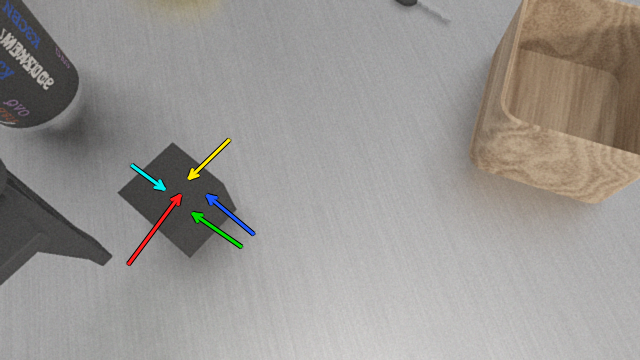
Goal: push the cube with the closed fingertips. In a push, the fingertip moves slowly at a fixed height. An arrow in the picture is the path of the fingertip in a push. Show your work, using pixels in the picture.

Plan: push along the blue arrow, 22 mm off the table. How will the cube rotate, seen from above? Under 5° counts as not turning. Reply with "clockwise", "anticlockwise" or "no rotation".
Center of mass: [181, 201]
Path: [253, 233] to [207, 195]
Looking along the push, its line passes 13 mm right of the center of mass.
Pushing on the right turns it counterclockwise.
Answer: anticlockwise
